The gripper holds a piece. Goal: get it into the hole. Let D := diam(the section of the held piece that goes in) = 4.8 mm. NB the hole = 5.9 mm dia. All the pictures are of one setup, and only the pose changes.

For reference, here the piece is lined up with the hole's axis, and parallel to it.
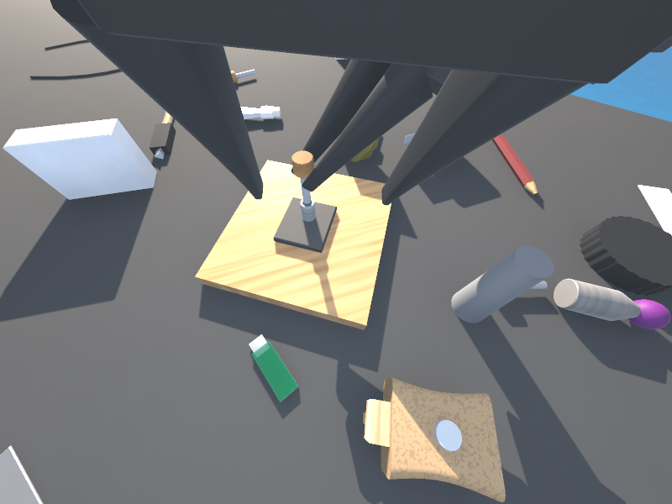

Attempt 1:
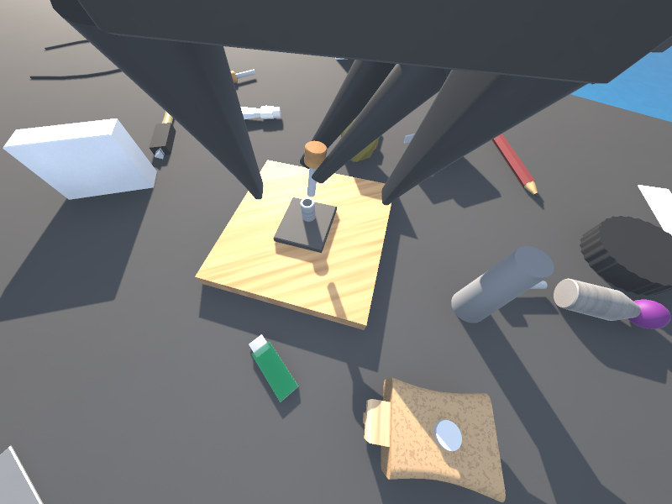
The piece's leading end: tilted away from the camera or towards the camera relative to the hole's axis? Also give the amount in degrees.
1° towards
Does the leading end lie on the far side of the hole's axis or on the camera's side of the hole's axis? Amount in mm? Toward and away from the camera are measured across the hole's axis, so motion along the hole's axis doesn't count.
1.2 mm to the far side
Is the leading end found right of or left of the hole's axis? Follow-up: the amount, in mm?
2.7 mm right
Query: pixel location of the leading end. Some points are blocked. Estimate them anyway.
(311, 194)
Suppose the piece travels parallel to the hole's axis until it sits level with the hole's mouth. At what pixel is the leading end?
(311, 200)
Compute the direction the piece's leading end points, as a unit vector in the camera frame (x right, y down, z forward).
[-0.14, 0.55, 0.82]
